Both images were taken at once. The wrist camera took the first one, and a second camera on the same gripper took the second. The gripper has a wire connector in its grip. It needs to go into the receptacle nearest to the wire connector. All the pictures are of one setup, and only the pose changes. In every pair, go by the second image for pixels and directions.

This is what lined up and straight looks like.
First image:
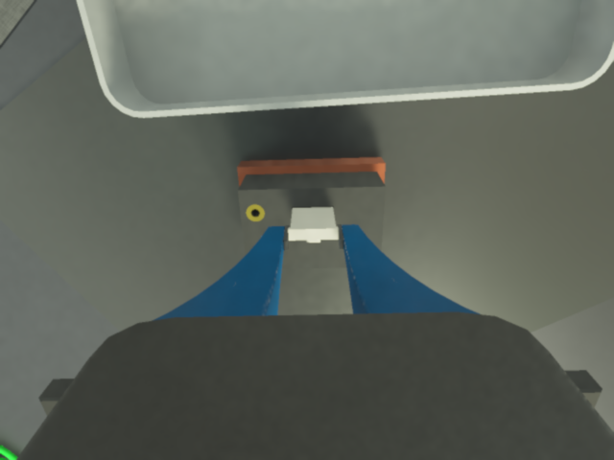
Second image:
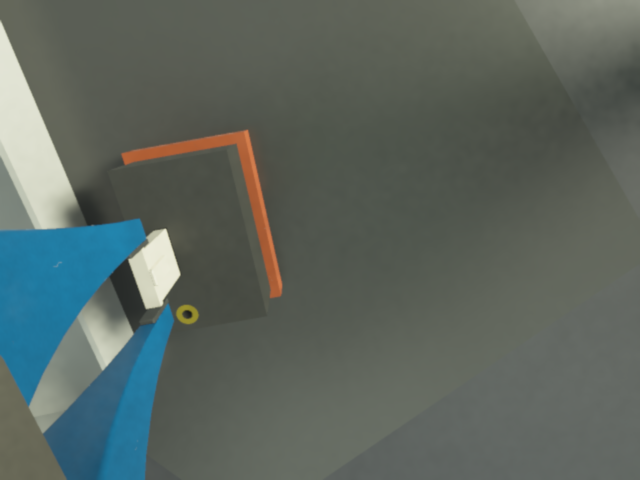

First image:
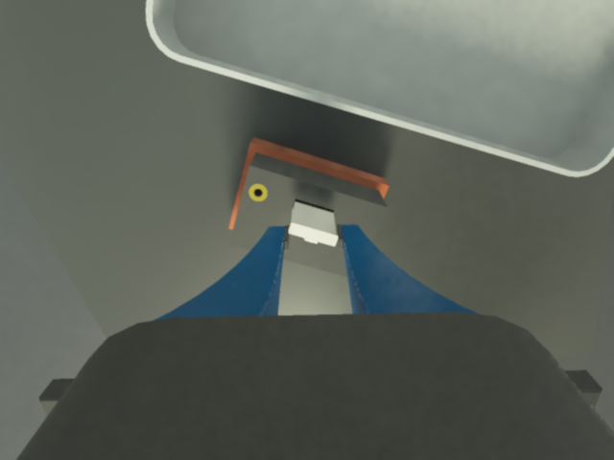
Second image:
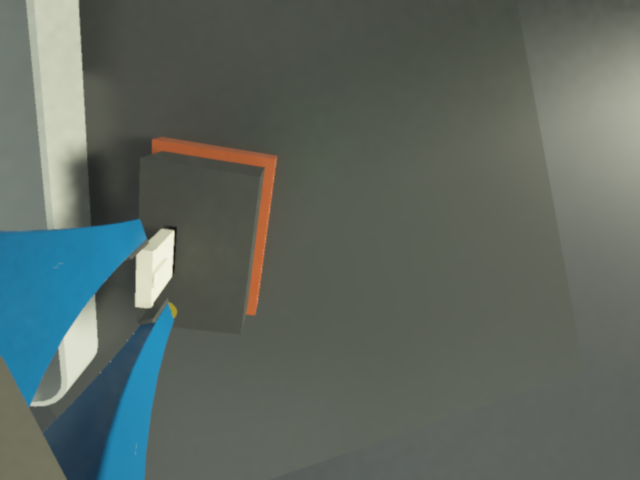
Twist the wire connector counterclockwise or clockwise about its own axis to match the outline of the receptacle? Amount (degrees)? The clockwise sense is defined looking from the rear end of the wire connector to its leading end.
0°
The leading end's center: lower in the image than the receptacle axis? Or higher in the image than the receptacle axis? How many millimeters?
Lower, 0.2 mm
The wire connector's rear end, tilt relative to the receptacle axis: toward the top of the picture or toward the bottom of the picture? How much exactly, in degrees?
0°
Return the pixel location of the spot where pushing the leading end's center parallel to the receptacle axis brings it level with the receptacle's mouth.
(169, 250)
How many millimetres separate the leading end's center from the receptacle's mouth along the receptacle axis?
2.9 mm

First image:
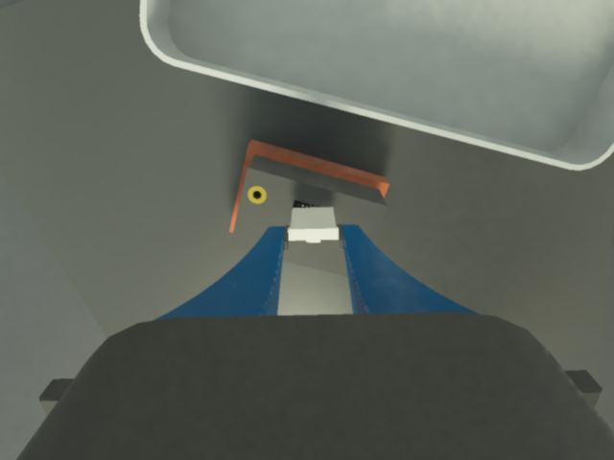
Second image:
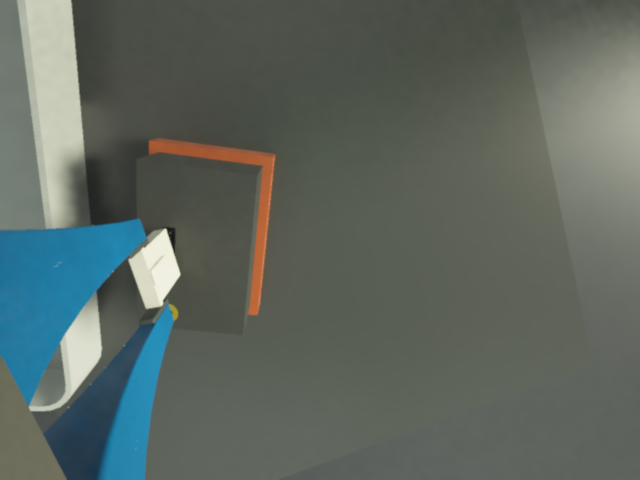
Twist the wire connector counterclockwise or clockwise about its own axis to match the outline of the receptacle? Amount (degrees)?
Clockwise, 18°
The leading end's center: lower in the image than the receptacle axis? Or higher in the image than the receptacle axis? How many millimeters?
0.0 mm
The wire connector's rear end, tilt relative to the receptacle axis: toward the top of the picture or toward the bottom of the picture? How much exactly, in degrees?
0°
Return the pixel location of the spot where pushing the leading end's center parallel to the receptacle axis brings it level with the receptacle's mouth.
(168, 251)
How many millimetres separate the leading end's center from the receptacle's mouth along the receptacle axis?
1.8 mm
